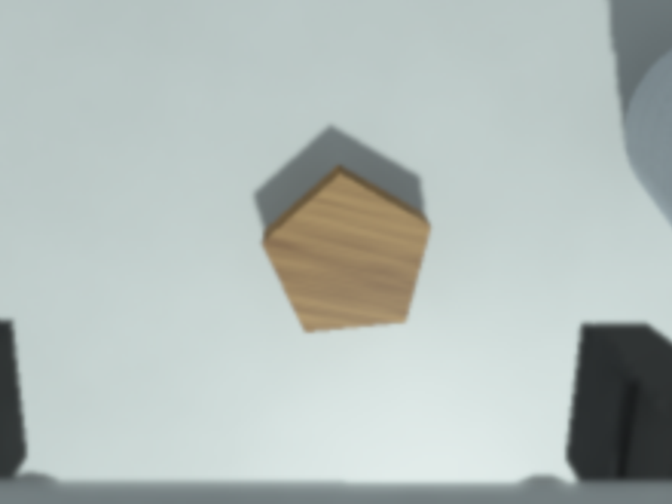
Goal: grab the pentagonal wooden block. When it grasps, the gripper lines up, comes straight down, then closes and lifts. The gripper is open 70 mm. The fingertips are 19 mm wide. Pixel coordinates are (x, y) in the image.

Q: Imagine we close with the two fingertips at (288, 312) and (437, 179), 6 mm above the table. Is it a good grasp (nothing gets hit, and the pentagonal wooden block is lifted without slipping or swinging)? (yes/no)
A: yes
